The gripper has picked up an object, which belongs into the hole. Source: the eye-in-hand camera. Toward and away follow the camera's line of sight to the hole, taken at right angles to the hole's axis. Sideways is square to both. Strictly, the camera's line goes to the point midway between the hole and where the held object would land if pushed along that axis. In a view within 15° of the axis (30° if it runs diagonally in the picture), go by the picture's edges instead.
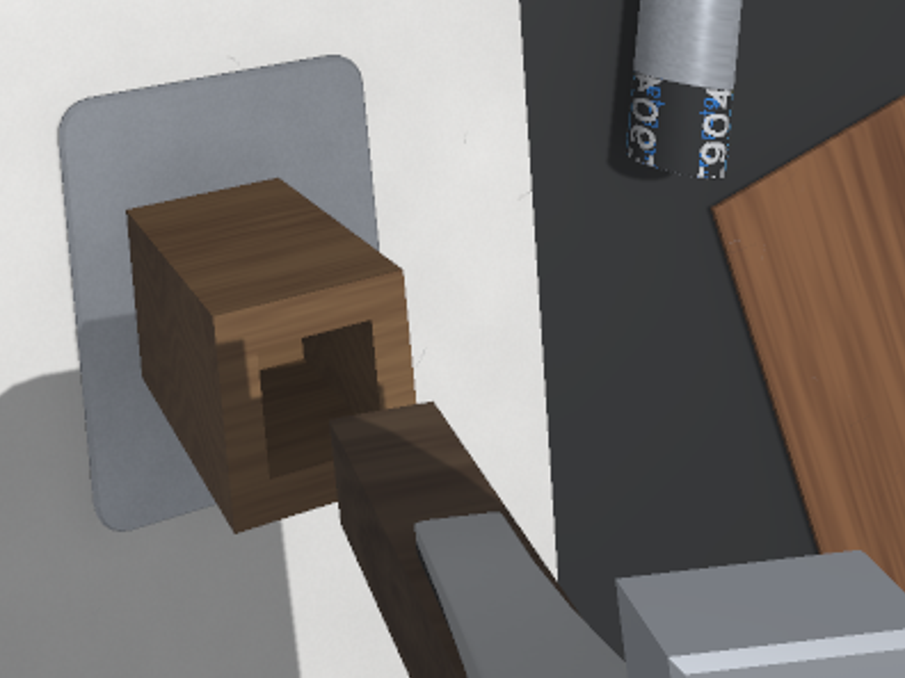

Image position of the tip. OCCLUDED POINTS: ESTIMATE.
(385, 459)
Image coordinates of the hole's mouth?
(321, 398)
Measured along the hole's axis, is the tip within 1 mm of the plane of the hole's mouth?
No
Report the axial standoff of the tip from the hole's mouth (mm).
11.5 mm
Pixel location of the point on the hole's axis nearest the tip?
(362, 444)
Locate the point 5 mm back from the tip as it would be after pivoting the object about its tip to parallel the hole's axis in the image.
(406, 482)
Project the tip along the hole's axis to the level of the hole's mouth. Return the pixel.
(342, 412)
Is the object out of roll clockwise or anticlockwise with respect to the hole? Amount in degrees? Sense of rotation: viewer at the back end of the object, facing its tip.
Anticlockwise, 2°
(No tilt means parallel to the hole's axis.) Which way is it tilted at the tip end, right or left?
right
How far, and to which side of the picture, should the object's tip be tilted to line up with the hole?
10° to the left
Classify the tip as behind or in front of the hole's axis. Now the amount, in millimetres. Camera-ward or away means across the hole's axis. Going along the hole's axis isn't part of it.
Behind, 4.2 mm
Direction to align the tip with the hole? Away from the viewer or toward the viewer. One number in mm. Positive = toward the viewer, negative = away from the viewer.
4.2
